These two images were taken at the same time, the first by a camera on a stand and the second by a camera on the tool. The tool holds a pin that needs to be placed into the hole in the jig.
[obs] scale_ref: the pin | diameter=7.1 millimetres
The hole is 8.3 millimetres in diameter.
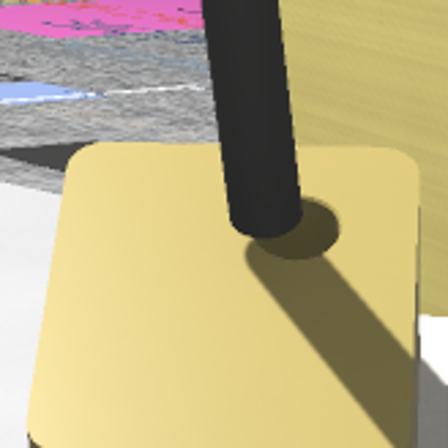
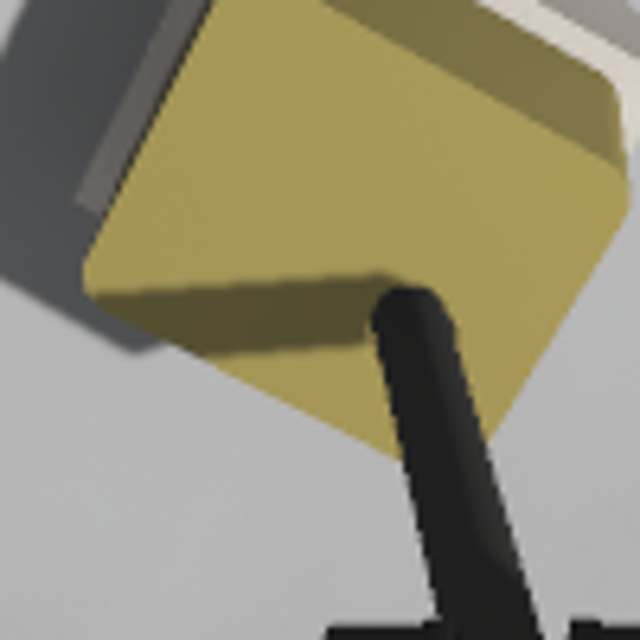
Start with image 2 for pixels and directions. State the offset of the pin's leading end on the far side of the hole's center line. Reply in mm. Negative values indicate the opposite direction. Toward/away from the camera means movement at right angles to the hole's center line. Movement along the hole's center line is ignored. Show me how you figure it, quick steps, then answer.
Image 2: tip at (409, 318), hole at (411, 339)
Image 1: tip at (266, 218), hole at (297, 227)
Let g be the gap along the axis, d the offset away from image 2's camera, and s the offset to the right in image 2
s ≈ -0.4 mm
In image 2 it looks -1.9 mm out along the axis: 0.38 g + 0.93 d = -1.9
In image 1 it looks 0.9 mm out along the axis: 0.69 g + 0.23 d + 0.69 s = 0.9
Solving: g = 2.8 mm, d = -3.2 mm
Answer: -3.2

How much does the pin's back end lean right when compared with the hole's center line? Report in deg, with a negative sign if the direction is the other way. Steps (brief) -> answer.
Tip at (409, 318)
50 mm back along its center line: (473, 565)
If it were straight, that would be at (386, 567)
The difference has a component of 86.6 px right
At about 13.29 px/mm, that's 86.6 / 13.29 = 6.5 mm
Its back end leans asin(6.5 / 50) = 7° that way, so its tip points left
Answer: 7
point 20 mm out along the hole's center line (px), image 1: (290, 79)
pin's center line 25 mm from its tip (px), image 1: (240, 10)
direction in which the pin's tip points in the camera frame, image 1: [0.20, 0.79, 0.57]
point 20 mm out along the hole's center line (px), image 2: (403, 427)
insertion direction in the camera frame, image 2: [0.00, -0.52, 0.85]
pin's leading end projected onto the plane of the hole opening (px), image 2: (410, 307)
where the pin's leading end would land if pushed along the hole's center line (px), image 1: (267, 238)

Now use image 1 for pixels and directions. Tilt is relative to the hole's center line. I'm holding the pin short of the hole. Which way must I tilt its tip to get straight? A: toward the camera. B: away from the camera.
B

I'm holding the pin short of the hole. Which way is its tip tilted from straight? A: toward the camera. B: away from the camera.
A

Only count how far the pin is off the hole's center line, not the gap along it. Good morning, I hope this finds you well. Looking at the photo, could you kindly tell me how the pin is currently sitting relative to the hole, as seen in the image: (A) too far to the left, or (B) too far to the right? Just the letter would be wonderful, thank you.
A
